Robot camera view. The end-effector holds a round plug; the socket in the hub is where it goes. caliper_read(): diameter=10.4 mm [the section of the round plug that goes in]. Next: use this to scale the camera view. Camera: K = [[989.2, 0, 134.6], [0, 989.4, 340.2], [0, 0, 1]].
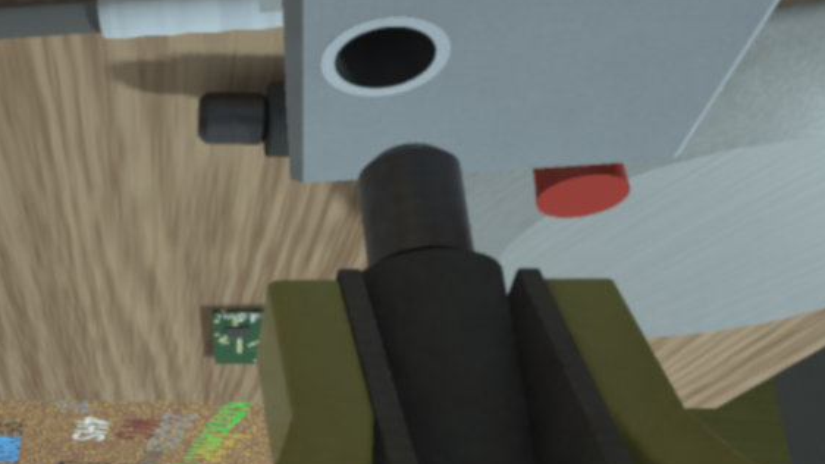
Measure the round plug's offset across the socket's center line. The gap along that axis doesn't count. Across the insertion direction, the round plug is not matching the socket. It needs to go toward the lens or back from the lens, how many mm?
Toward the lens, 2 mm.
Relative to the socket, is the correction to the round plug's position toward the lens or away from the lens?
Toward the lens
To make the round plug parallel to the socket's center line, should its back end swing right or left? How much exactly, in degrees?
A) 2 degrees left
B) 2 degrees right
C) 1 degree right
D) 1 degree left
A
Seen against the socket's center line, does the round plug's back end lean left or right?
Right
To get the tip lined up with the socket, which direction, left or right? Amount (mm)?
Left, 1 mm
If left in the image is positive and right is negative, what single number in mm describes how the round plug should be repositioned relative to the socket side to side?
+1 mm
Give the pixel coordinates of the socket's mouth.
(384, 58)
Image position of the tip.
(406, 162)
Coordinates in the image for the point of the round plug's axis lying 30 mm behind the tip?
(445, 439)
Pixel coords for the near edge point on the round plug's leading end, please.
(405, 143)
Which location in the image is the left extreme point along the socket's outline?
(334, 66)
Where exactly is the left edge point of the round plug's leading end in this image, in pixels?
(371, 168)
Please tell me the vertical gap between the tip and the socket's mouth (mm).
12 mm
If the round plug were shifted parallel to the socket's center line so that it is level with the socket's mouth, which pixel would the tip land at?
(398, 69)
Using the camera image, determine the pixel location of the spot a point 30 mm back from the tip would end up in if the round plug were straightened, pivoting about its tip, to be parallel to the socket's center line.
(432, 441)
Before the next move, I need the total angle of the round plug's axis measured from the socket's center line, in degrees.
2 degrees
